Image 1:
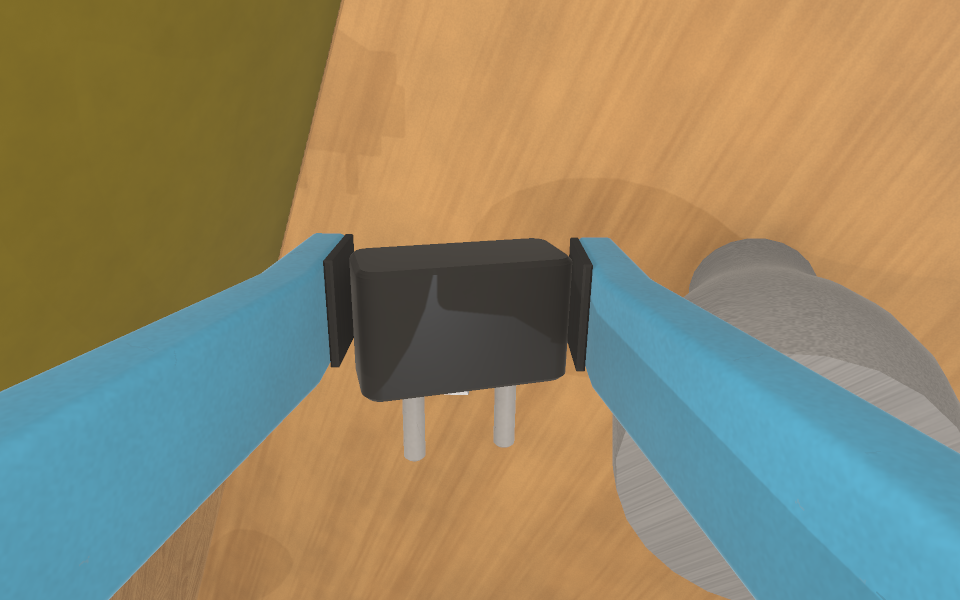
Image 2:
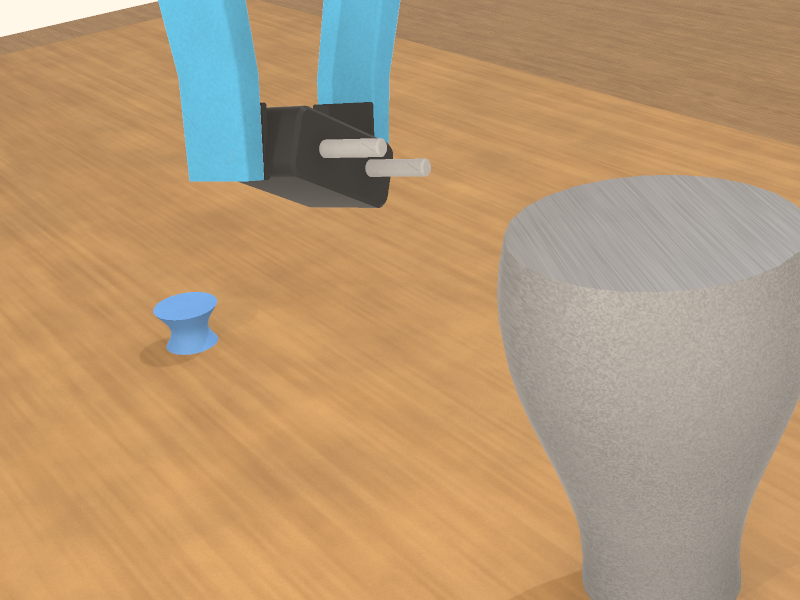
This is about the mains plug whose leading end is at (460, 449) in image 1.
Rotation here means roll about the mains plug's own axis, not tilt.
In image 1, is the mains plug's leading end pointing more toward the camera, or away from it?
Away
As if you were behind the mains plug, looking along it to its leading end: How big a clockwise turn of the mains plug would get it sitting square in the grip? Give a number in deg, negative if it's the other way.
+16.6
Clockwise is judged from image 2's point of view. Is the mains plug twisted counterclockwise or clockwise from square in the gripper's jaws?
Clockwise
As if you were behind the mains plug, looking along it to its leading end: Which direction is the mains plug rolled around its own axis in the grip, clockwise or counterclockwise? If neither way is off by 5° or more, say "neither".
Counterclockwise
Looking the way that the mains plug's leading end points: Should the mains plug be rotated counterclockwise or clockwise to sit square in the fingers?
Clockwise
